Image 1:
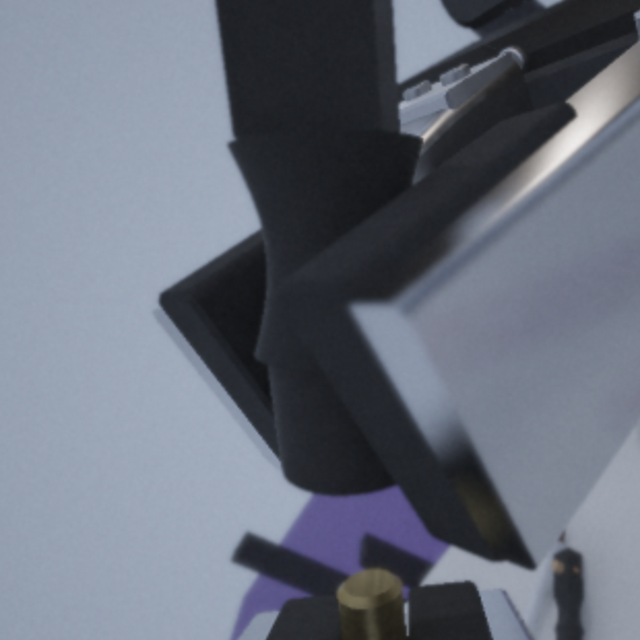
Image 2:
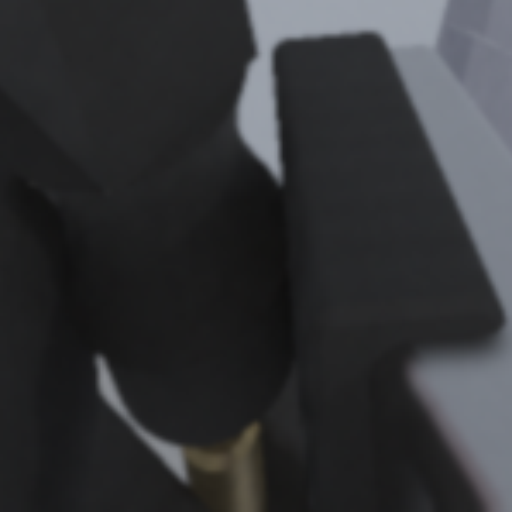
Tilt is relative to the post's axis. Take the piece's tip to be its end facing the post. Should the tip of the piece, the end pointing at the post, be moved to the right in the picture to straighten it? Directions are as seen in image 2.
No
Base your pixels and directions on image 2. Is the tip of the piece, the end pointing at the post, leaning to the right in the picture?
Yes
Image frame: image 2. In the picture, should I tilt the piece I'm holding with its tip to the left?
Yes
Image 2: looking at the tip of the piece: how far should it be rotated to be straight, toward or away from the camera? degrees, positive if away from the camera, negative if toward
+4°
